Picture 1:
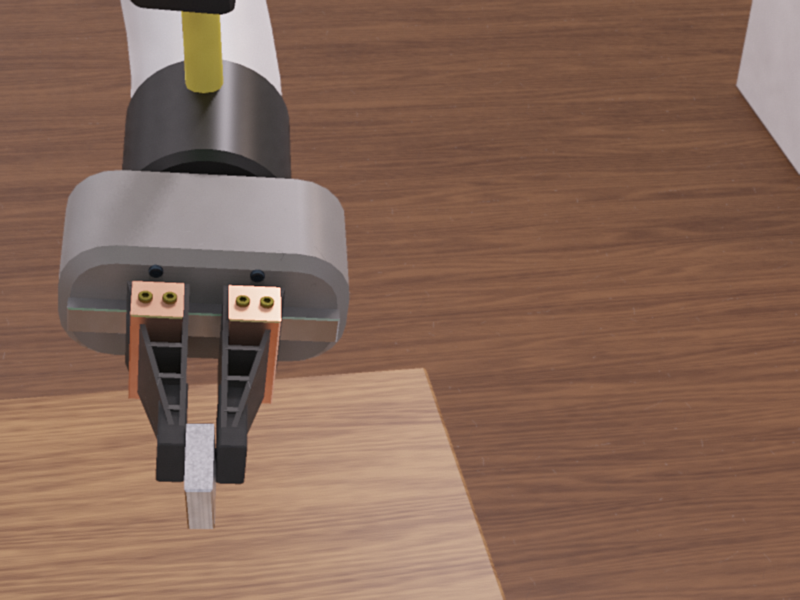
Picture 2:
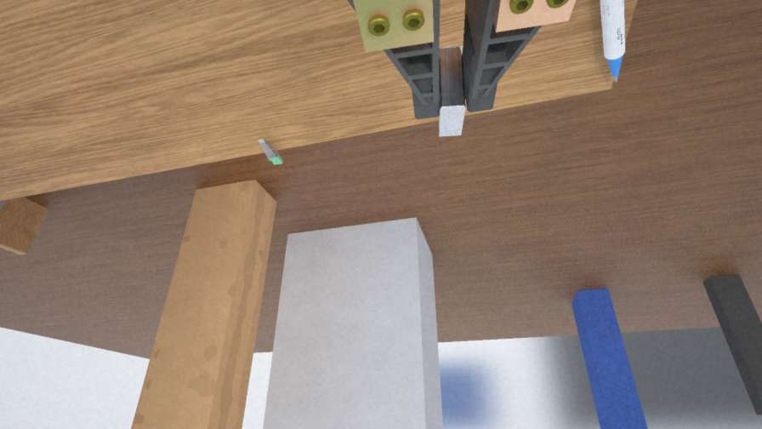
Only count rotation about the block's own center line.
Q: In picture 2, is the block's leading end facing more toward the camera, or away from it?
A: Away

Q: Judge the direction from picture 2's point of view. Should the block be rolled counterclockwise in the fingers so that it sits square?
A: Yes
